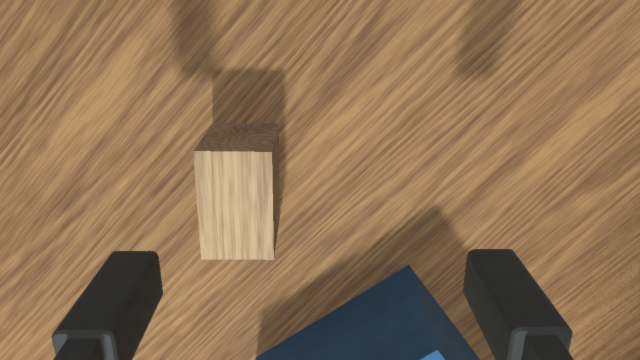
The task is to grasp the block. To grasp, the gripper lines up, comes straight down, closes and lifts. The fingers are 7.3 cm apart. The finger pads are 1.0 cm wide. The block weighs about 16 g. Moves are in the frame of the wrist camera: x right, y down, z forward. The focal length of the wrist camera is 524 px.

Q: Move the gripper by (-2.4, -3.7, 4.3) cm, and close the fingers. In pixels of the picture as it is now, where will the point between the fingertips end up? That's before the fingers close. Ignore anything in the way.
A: (241, 135)

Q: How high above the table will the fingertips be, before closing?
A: 1.5 cm

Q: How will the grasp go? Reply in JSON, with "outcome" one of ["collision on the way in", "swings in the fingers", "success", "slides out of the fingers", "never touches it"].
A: {"outcome": "success"}
